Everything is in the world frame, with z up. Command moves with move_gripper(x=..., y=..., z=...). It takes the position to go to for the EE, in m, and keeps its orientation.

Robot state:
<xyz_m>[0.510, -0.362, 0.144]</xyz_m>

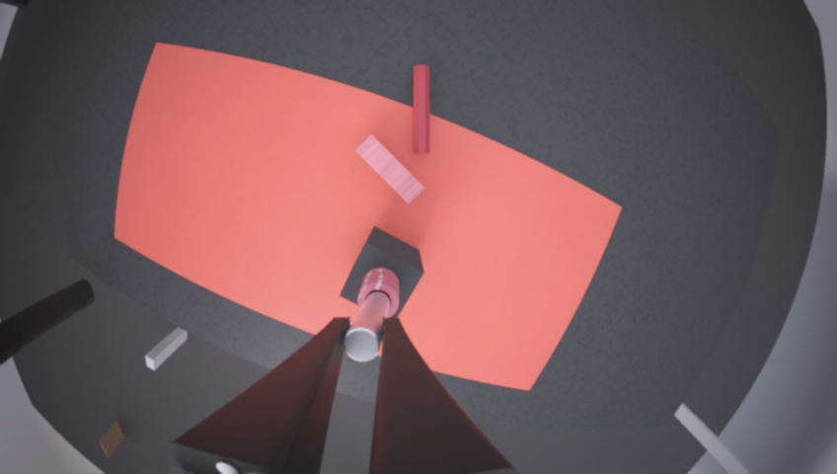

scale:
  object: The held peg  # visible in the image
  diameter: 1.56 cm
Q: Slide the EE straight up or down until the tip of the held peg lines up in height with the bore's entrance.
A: move_gripper(x=0.510, y=-0.362, z=0.141)
